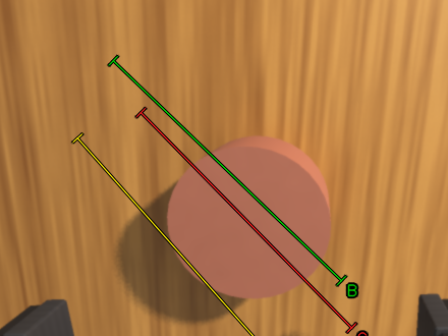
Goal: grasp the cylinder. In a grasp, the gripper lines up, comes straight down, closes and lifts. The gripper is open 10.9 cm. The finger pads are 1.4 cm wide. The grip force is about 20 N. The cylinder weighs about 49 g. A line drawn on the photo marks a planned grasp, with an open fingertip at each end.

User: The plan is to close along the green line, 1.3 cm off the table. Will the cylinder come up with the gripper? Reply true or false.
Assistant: true
